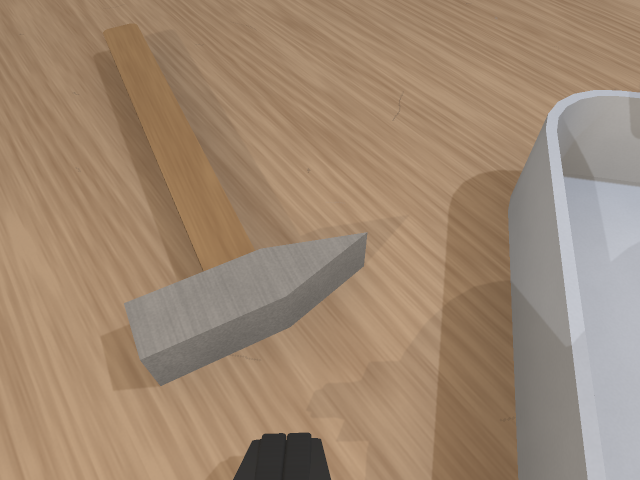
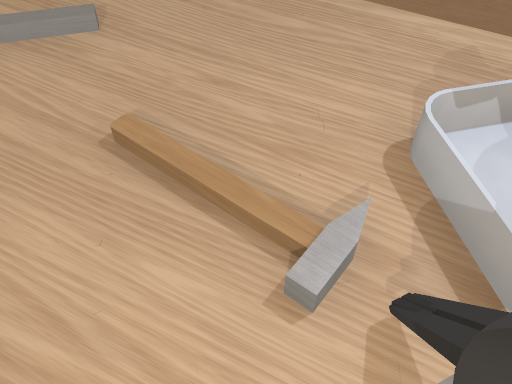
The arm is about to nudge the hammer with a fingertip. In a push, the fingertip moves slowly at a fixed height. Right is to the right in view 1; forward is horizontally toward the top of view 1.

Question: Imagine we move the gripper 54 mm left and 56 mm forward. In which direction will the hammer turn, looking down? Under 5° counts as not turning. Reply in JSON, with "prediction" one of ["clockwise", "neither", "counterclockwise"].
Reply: {"prediction": "clockwise"}

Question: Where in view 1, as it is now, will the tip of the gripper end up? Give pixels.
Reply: (136, 272)

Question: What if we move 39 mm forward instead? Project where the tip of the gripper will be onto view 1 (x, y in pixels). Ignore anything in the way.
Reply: (292, 313)

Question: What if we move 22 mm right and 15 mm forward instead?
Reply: (367, 388)

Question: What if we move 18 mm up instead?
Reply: (283, 423)

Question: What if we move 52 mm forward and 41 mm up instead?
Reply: (284, 197)
